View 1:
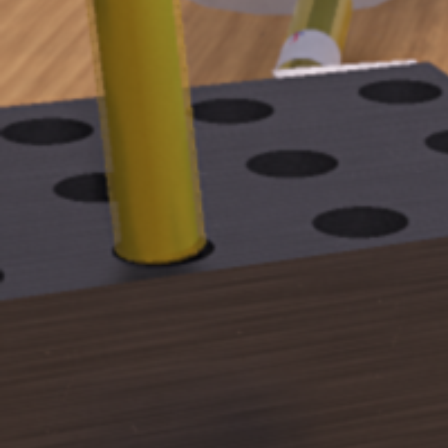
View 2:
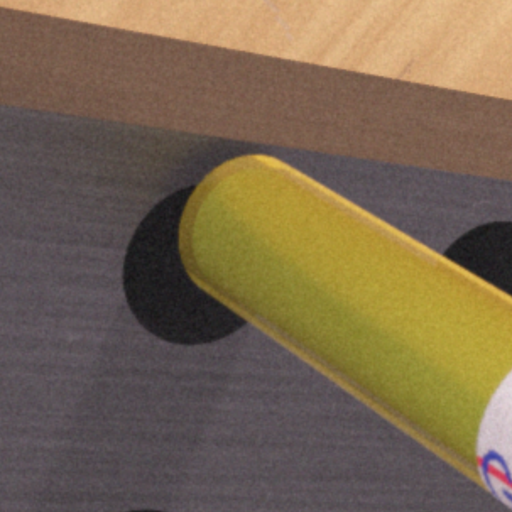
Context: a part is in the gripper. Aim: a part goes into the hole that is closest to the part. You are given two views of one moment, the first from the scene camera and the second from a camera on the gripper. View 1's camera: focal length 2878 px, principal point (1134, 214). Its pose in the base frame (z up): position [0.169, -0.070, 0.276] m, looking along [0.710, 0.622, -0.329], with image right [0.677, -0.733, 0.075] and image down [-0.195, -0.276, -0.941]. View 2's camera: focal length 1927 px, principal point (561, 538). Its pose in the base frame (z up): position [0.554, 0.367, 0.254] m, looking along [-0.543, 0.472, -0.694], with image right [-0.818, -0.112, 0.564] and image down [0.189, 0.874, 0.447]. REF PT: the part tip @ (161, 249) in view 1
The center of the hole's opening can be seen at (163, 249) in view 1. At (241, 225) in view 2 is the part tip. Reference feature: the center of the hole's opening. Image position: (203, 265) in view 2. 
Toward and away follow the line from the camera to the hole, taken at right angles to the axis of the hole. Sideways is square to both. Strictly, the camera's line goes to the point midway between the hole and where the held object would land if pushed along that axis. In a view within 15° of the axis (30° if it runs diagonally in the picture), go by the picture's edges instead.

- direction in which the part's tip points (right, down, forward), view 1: [-0.02, 0.93, 0.38]
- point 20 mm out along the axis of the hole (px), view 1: (160, 158)
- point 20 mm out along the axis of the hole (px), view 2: (280, 327)
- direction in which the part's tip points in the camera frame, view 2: [-0.62, -0.44, 0.65]
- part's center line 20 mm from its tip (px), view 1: (150, 159)
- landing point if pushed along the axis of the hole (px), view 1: (161, 260)

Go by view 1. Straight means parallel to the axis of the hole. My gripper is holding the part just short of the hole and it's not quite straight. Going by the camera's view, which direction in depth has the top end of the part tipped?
Toward the camera

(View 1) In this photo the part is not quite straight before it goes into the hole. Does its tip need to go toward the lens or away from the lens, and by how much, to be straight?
Toward the lens, 2°
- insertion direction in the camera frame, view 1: [-0.07, 0.94, 0.33]

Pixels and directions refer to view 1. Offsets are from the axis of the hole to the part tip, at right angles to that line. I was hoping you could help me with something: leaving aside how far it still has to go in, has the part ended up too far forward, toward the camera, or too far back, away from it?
forward

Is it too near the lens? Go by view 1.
Yes
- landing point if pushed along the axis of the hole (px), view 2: (232, 218)
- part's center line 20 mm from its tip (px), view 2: (333, 284)

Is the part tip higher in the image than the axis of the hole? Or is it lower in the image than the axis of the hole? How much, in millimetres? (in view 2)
higher, 7 mm

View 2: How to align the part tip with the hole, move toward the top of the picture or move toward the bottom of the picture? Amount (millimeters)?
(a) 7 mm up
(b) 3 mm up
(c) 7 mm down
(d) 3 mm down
c
